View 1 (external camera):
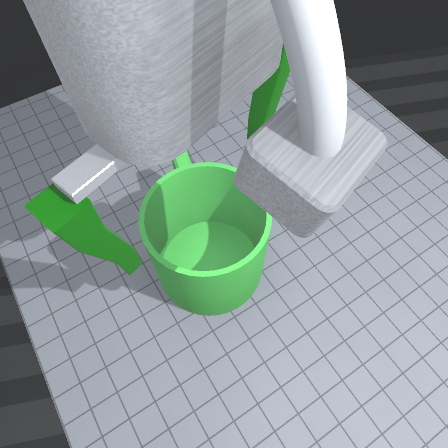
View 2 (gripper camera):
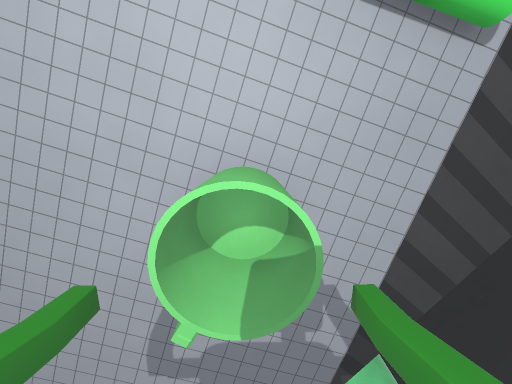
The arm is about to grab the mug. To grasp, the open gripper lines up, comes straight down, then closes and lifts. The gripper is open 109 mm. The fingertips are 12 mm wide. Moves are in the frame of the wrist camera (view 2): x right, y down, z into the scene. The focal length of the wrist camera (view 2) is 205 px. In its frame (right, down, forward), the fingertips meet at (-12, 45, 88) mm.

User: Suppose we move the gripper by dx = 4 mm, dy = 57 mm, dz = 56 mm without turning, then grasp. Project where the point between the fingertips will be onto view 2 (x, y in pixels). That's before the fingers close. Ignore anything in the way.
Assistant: (243, 336)

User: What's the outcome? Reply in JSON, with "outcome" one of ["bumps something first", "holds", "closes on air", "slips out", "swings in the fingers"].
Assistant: {"outcome": "closes on air"}
